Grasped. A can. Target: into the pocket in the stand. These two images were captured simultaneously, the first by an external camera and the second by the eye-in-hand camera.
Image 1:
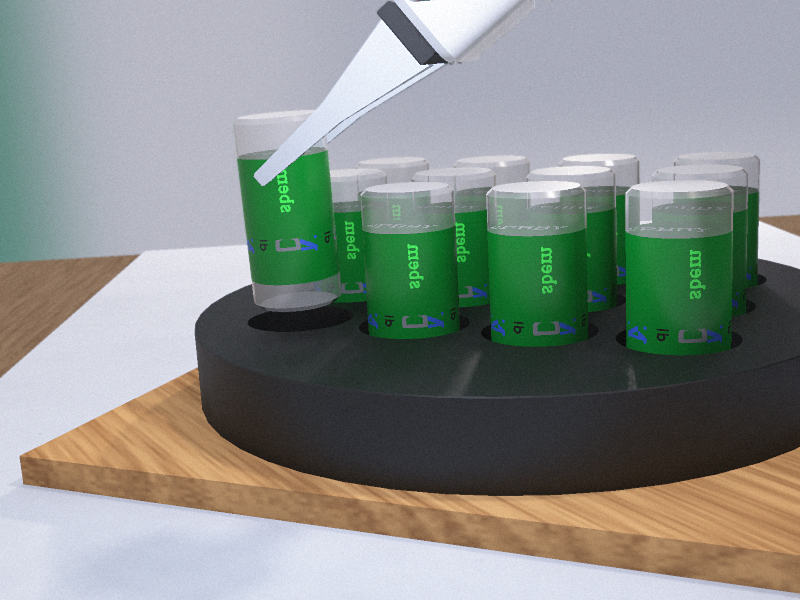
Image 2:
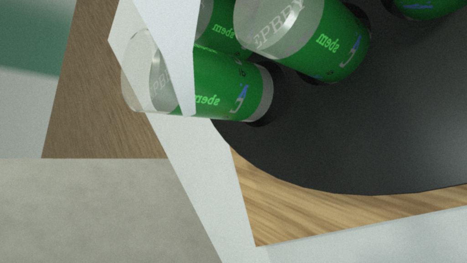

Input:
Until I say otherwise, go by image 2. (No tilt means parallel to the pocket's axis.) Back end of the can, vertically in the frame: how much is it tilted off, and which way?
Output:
2°, down

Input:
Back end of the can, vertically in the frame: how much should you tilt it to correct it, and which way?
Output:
2°, up

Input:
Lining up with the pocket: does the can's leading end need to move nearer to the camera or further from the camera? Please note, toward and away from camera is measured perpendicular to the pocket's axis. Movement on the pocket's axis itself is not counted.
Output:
further

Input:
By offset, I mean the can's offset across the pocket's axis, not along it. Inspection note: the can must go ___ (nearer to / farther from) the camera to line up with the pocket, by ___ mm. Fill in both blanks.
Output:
Farther from, 1.6 mm

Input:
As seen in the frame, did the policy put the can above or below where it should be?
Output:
Below

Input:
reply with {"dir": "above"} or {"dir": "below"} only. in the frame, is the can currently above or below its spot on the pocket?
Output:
{"dir": "below"}
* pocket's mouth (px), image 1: [300, 318]
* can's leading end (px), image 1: [298, 301]
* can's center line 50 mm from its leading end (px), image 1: [285, 180]
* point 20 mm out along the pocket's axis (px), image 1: [296, 271]
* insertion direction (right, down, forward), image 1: [0.05, 0.97, 0.22]
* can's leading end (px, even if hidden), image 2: [252, 93]
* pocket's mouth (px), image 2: [258, 94]
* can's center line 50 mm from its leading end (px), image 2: [186, 80]
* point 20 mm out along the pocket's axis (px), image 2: [237, 88]
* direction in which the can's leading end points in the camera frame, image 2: [0.72, 0.03, 0.69]
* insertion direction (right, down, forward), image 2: [0.72, 0.07, 0.69]
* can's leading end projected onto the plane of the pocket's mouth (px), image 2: [260, 95]
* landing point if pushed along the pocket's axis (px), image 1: [299, 319]
